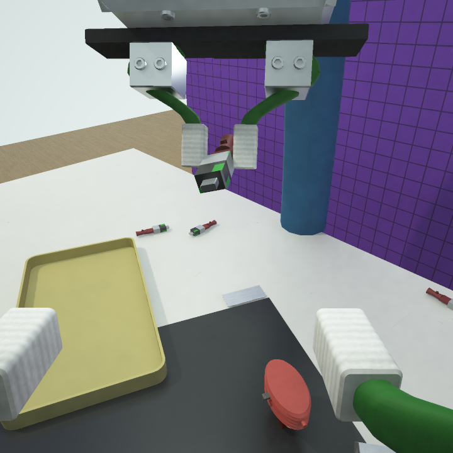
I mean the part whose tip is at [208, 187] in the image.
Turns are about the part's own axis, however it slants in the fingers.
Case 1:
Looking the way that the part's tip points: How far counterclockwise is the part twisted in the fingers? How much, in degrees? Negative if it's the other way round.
-14

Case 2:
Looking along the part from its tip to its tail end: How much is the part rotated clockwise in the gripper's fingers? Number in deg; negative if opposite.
-14
